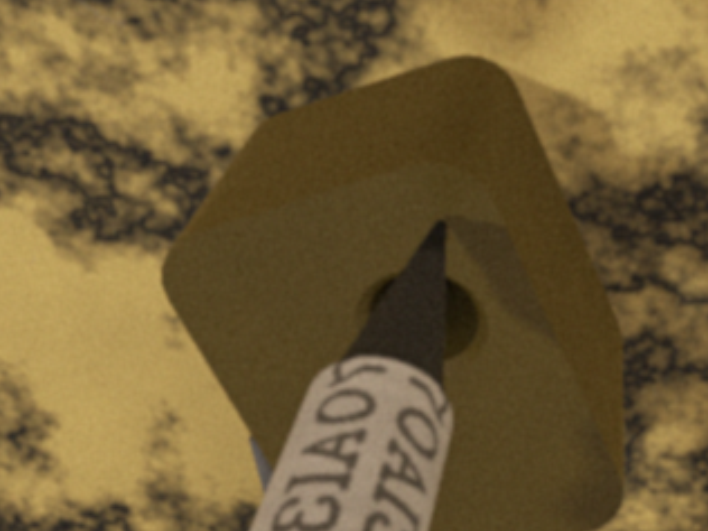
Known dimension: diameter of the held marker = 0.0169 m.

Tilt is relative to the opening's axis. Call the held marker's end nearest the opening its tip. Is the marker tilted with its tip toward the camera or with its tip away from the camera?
It's tilted 4° with its tip toward the camera.
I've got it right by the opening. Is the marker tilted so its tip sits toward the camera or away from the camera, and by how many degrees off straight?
Tip toward the camera, 4°
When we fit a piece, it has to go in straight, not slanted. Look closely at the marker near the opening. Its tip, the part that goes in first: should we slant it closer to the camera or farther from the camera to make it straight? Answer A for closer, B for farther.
B
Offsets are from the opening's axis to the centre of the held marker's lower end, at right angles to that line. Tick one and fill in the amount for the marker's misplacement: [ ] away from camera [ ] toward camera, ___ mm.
Toward camera, 20.1 mm
